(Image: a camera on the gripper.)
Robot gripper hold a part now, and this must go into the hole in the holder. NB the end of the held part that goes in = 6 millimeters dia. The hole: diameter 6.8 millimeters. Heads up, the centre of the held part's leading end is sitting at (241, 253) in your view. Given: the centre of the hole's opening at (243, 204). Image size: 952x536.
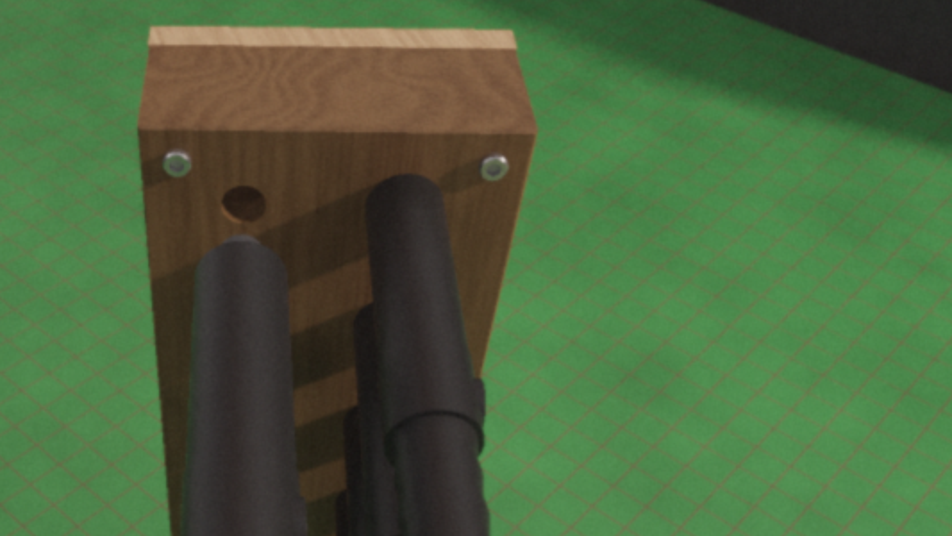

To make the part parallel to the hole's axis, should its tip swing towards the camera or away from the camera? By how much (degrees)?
towards, 2°
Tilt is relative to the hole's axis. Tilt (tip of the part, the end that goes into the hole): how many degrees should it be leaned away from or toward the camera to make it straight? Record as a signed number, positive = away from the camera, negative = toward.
-2°
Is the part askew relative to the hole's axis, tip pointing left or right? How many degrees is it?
left, 1°
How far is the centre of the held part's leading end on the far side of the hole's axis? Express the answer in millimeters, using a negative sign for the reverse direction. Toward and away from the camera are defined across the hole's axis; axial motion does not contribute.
-9.0
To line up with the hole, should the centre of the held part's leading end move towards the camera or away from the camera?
away
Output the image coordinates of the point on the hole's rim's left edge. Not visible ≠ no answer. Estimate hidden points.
(221, 204)
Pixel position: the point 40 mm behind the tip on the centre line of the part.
(241, 479)
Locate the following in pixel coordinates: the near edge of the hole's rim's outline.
(244, 185)
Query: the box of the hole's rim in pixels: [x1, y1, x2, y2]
[221, 185, 266, 223]
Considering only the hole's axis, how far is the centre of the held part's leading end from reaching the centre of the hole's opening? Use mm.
23.2 mm
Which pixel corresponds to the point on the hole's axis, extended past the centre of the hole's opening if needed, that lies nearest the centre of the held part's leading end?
(239, 306)
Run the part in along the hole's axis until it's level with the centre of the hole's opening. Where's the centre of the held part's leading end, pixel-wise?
(244, 152)
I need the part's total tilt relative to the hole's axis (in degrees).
3°
